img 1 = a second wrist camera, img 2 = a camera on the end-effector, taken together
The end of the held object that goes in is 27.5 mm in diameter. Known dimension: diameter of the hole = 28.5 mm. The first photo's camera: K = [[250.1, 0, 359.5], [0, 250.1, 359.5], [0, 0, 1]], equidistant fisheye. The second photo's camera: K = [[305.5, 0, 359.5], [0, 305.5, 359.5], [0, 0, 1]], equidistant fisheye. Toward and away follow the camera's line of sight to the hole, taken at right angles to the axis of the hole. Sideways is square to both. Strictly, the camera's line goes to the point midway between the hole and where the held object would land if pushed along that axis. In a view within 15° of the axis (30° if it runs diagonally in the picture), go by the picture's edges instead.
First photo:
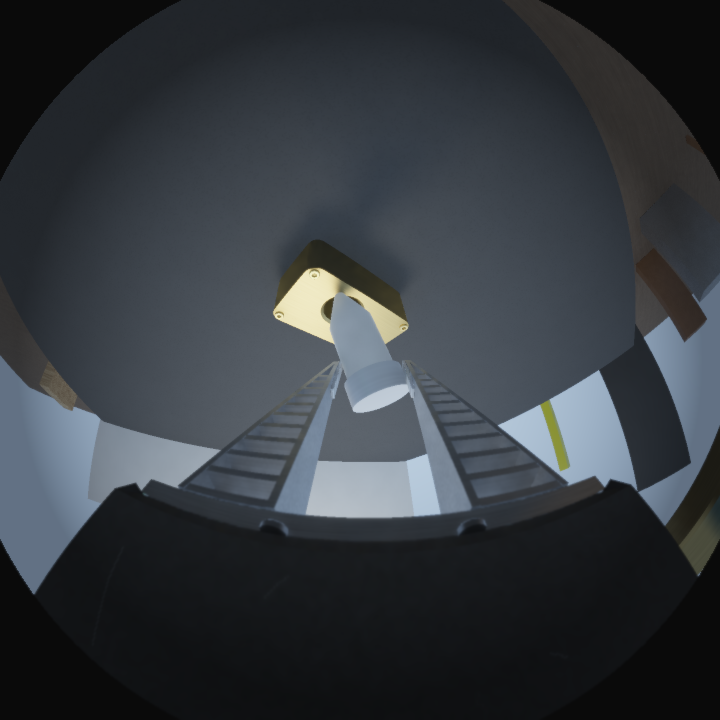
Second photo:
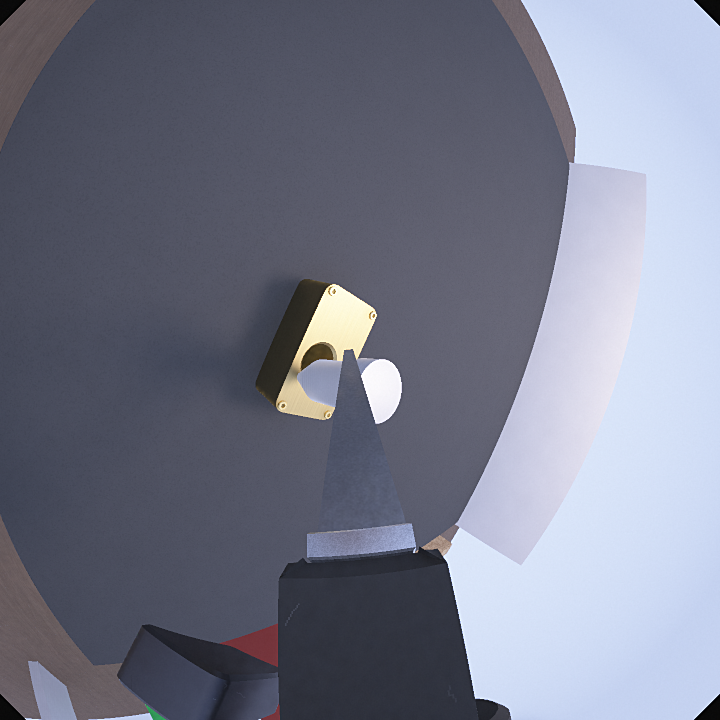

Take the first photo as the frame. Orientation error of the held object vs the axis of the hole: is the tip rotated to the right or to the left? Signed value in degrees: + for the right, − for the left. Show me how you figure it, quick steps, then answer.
Tip at (339, 296)
50 mm back along its center line: (365, 358)
If it were straight, that would be at (342, 357)
The difference has a component of 22.4 px to the right
At about 1.79 px/mm, that's 22.4 / 1.79 = 12.5 mm
Its back end leans asin(12.5 / 50) = 14° that way, so its tip points to the left
Answer: -14
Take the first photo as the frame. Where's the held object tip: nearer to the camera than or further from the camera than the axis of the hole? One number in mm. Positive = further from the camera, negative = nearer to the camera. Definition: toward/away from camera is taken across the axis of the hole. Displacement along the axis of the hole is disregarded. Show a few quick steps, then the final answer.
The first photo: tip at (339, 296), hole at (342, 311)
The second photo: tip at (301, 377), hole at (319, 363)
Let g be the gap along the axis, d the offset away from the first photo's camera, and s the offset to the right in the first photo
s ≈ -1.7 mm
In the first photo it looks -10.8 mm out along the axis: 0.72 g + 0.69 d = -10.8
In the second photo it looks 14.7 mm across the axis (down is positive): -0.76 d - 0.65 s = 14.7
Solving: g = 2.1 mm, d = -17.9 mm
Answer: -17.9
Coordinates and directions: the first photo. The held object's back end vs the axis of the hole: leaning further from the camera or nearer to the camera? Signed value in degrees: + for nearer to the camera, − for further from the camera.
-5
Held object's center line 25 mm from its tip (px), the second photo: (321, 381)
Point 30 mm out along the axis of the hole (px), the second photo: (345, 378)
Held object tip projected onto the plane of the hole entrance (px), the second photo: (299, 375)
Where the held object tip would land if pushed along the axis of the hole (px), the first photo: (339, 293)
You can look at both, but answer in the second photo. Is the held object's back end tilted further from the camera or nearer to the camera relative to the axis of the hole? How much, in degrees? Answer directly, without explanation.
9° nearer
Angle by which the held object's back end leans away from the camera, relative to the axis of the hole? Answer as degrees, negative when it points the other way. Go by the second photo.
-9
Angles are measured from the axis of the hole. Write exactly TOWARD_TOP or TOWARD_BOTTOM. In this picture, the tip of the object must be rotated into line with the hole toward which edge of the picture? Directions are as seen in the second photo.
TOWARD_TOP
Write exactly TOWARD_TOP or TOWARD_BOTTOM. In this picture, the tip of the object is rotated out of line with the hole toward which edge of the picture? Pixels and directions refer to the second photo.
TOWARD_BOTTOM
